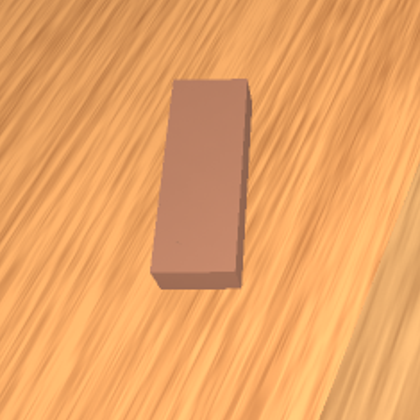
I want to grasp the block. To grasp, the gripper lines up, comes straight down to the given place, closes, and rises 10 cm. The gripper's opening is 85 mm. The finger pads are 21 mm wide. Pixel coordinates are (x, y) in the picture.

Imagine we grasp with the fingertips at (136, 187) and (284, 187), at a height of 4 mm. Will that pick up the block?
Yes
